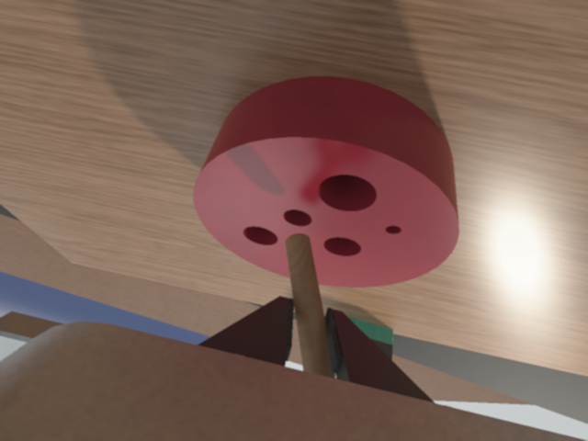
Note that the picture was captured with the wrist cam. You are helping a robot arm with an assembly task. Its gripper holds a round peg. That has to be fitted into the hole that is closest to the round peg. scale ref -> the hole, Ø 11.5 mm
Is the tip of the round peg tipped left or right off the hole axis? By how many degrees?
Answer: Left, 19 degrees
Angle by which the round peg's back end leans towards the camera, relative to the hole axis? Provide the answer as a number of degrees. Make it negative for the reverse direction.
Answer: 0
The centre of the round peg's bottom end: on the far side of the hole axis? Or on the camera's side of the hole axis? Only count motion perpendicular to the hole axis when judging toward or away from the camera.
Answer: Camera's side
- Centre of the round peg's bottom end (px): (297, 238)
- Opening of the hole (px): (297, 218)
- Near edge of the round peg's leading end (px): (298, 233)
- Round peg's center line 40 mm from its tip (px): (316, 353)
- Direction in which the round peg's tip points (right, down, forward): [-0.14, -0.85, 0.50]
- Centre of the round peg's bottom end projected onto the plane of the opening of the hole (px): (302, 217)
